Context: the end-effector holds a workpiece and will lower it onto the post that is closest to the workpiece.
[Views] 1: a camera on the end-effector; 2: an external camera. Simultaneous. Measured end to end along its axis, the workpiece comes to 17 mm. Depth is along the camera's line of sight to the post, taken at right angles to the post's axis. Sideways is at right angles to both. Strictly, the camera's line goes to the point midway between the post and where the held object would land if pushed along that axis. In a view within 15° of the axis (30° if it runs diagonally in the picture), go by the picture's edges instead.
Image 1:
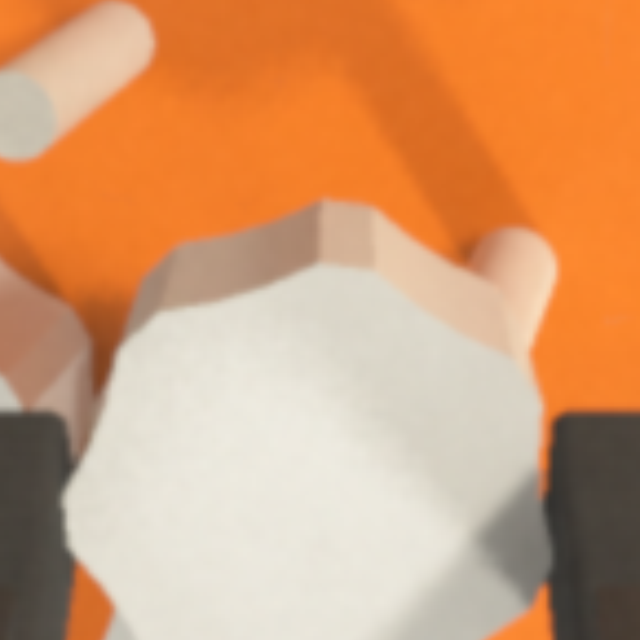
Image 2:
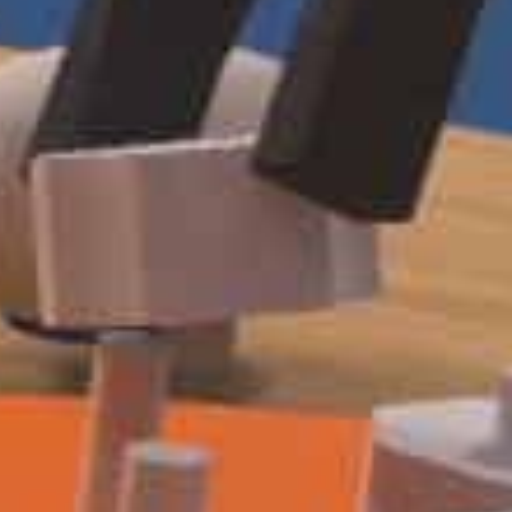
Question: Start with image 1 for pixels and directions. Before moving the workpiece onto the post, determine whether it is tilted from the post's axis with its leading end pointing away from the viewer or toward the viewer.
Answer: Away
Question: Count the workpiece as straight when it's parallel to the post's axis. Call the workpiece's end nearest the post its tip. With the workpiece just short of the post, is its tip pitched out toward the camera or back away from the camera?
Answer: Back away from the camera
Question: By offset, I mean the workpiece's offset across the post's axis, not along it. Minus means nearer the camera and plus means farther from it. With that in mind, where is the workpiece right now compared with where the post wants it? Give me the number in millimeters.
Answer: +5.7 mm
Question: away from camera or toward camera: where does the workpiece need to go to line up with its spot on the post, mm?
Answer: toward camera, 5.7 mm
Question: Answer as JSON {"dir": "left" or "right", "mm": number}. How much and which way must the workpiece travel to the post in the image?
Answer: {"dir": "right", "mm": 9.3}
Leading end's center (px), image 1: (316, 412)
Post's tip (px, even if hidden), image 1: (467, 377)
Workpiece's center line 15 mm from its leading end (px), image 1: (313, 493)
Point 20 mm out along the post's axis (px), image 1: (415, 498)
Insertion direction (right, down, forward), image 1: [0.24, -0.24, 0.94]
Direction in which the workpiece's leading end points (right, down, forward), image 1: [0.00, -0.17, 0.99]
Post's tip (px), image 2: (134, 339)
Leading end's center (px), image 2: (210, 309)
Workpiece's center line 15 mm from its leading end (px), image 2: (199, 159)
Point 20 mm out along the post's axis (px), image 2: (158, 148)
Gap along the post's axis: 5.9 mm
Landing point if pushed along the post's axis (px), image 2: (202, 367)
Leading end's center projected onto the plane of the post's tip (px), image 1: (334, 380)
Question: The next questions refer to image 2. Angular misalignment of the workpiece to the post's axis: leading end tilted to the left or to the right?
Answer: Right
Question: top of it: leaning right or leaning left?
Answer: left
